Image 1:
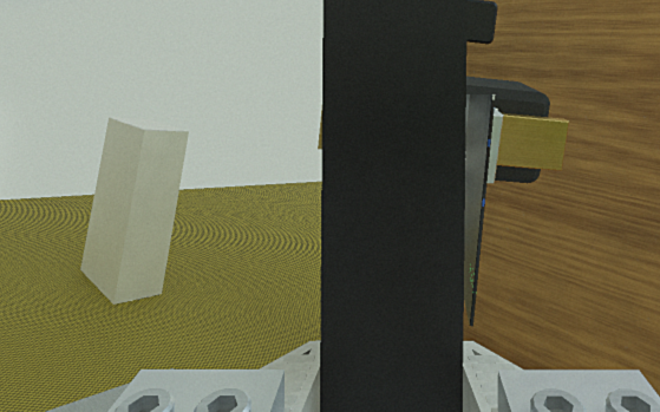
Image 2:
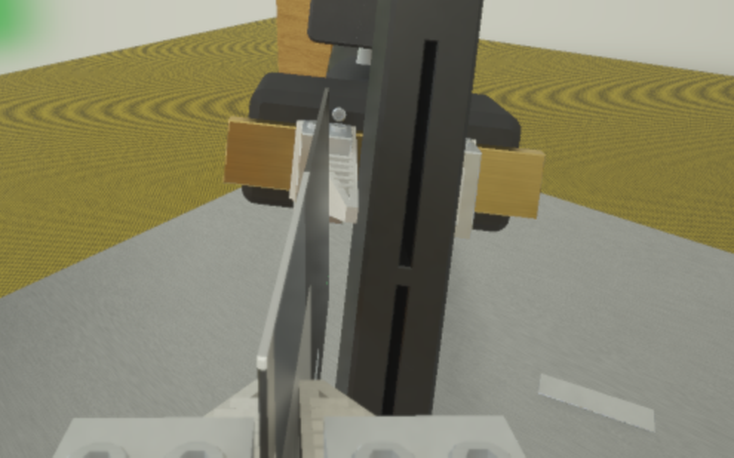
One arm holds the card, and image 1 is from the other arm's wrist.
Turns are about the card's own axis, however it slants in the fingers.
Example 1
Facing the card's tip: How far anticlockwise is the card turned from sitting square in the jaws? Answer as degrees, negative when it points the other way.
-1
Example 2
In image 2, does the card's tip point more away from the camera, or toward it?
Away
